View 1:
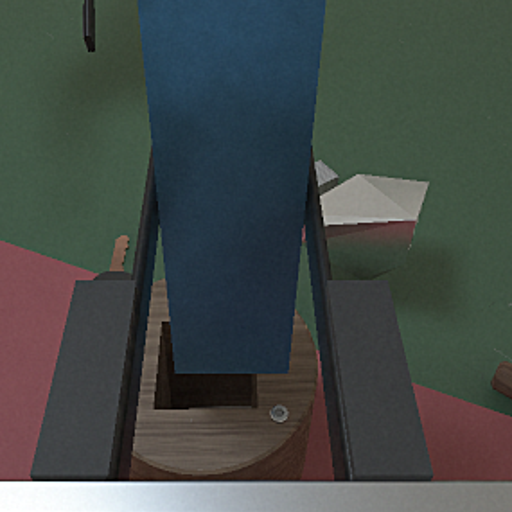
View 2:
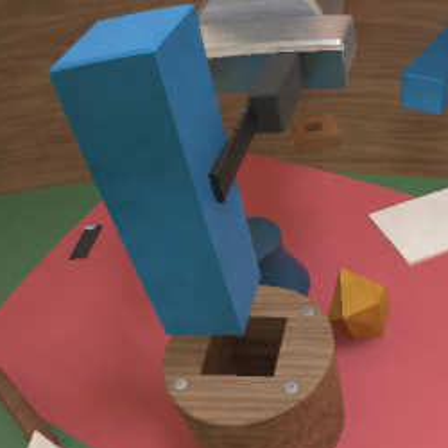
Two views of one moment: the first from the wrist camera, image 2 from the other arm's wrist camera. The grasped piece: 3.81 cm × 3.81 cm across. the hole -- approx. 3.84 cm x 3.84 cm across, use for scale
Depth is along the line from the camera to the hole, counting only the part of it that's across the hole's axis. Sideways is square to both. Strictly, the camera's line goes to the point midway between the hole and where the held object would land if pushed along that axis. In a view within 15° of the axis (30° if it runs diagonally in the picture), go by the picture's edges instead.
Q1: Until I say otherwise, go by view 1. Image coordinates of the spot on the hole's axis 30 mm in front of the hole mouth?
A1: [204, 315]
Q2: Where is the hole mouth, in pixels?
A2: [207, 362]
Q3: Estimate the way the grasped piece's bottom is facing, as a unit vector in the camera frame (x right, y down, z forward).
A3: [0.00, 0.77, 0.64]
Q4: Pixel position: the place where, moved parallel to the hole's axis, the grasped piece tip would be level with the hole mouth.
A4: [231, 369]
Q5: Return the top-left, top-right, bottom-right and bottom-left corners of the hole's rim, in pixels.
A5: [161, 321], [254, 320], [257, 408], [153, 409]
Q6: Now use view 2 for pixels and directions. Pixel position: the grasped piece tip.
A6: [214, 306]
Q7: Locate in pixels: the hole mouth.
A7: [244, 345]
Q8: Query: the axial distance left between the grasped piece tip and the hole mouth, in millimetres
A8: 27
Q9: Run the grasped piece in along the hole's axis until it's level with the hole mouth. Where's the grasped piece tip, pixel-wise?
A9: [227, 340]
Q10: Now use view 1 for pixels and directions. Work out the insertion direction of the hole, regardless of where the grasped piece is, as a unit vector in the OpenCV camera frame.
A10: [0.00, 0.77, 0.64]
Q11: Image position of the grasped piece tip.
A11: [231, 327]
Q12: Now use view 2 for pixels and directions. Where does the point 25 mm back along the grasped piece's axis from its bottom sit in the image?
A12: [201, 270]
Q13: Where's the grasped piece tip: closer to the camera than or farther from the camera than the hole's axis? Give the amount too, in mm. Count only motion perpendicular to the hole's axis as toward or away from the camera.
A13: 7 mm farther
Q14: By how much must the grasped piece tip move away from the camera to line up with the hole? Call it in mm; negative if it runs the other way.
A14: -7
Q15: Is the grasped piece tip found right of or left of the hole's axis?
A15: Left
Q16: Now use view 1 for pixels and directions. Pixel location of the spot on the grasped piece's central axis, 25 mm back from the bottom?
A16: [231, 283]
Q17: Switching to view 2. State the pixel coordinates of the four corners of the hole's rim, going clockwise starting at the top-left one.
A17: [217, 316], [287, 317], [273, 377], [199, 375]
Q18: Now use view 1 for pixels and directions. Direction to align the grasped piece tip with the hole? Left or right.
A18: Left
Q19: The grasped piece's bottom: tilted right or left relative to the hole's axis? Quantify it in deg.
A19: 0.0°
